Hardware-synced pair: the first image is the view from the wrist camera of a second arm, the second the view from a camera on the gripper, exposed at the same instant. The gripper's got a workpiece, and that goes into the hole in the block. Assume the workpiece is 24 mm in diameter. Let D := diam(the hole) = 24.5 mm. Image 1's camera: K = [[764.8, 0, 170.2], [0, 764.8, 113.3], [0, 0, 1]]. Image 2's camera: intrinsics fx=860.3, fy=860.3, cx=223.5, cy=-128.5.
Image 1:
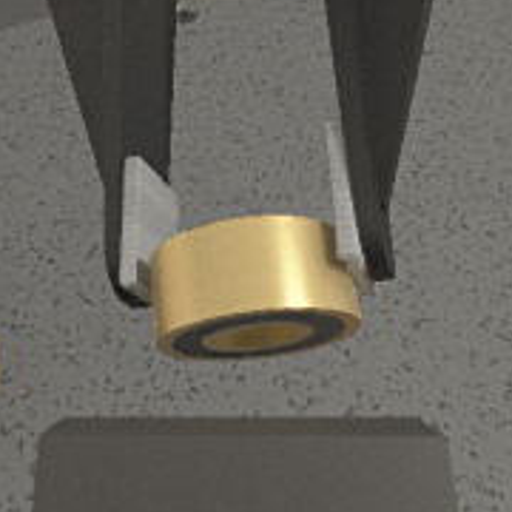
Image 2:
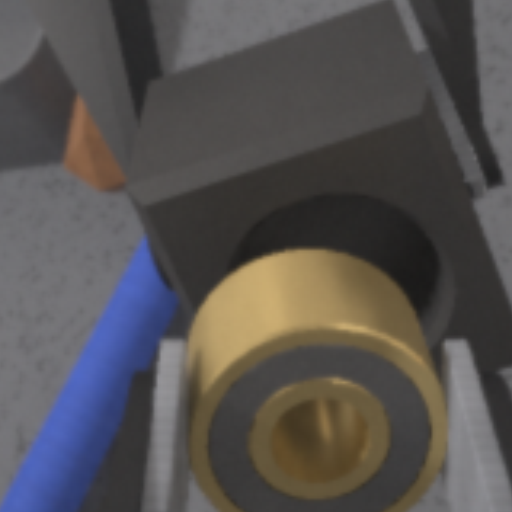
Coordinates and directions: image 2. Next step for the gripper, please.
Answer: Swing the workpiece's rear end 5° left and 2° farther from the camera, pivoting on its leading end. Move the workpiece 0.4 cm right and 0.3 cm farther from the camera. Then slide it straight in.
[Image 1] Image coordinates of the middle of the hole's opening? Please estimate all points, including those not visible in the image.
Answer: [229, 444]
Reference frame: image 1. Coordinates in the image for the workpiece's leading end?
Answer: [258, 337]
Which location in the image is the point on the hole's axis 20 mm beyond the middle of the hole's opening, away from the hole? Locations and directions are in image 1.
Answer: [224, 274]
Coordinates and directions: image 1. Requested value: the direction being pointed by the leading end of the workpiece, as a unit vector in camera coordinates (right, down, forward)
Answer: [0.08, 0.86, -0.50]
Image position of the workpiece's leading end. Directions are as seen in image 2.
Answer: [304, 353]
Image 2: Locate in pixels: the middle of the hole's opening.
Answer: [339, 293]
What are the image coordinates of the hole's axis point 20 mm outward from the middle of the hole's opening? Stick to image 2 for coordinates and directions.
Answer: [360, 450]
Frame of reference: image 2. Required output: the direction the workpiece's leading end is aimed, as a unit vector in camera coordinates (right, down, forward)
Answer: [-0.05, -0.21, 0.98]
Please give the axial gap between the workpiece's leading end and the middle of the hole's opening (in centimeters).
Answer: 1.1 cm
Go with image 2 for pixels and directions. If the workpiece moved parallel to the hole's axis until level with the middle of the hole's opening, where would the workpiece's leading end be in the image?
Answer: [298, 276]
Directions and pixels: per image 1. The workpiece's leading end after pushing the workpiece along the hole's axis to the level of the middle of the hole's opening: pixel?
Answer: [263, 440]
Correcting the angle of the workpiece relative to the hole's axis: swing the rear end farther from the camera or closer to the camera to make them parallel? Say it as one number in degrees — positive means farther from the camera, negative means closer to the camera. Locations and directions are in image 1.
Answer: 1
